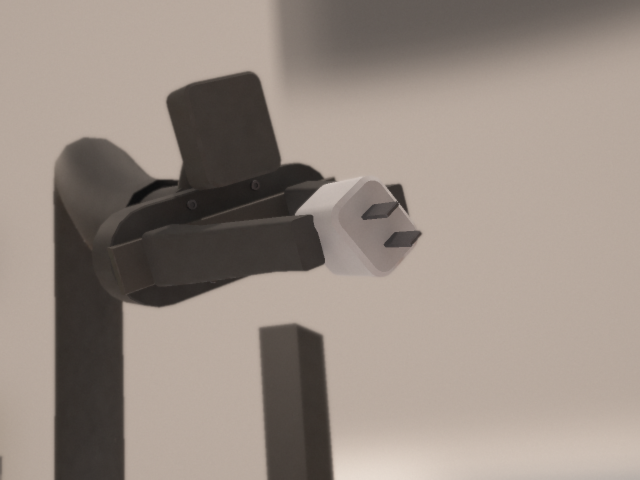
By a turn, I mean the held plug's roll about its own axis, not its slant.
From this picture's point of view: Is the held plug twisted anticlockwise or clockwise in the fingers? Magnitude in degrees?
Anticlockwise, 25 deg
